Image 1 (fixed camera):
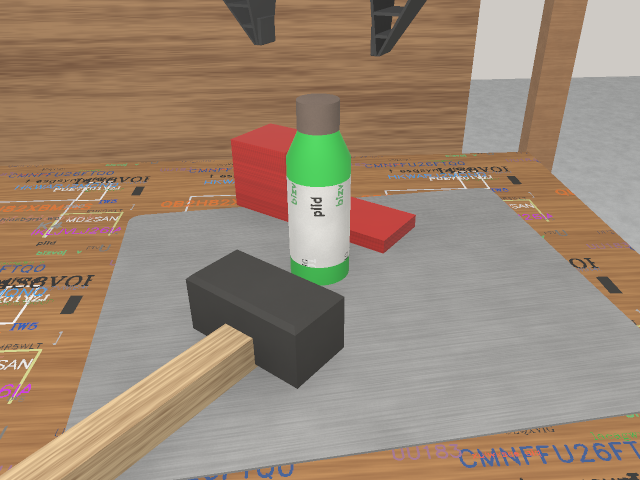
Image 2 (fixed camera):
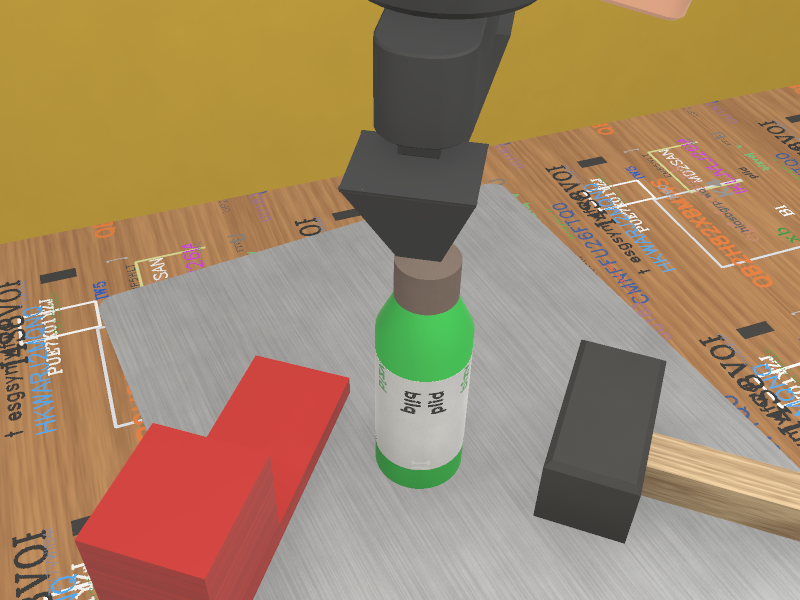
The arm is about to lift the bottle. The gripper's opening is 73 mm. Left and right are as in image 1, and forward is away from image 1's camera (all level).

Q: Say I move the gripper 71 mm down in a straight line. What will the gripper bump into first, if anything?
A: Nothing
